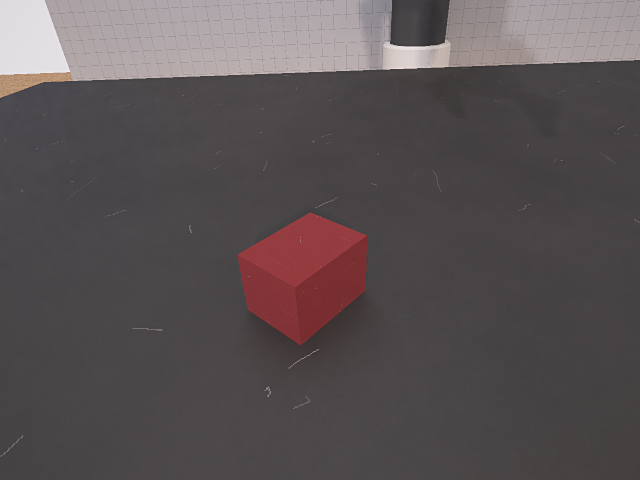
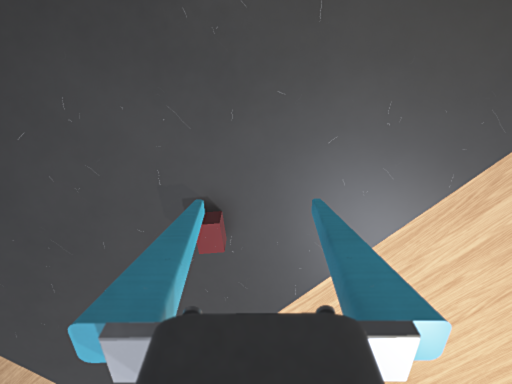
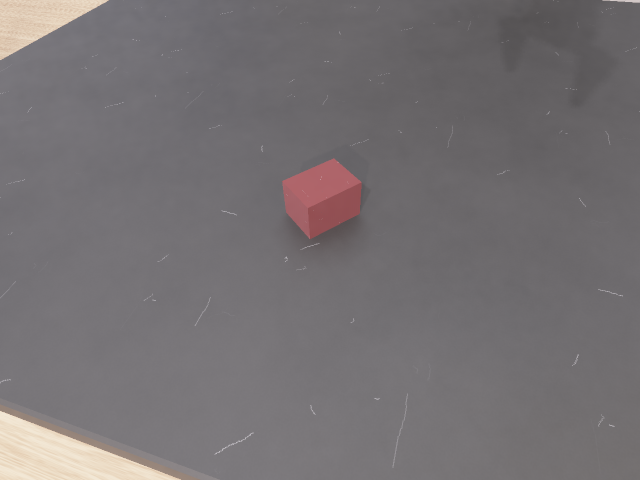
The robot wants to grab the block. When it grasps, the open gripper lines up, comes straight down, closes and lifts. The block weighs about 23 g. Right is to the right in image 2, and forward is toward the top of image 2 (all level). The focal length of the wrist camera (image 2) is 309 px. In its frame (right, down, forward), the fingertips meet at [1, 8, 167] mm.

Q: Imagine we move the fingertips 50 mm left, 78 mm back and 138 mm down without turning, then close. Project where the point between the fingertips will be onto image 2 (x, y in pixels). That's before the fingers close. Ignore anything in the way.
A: [209, 207]

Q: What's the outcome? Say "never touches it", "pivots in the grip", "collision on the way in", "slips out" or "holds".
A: never touches it
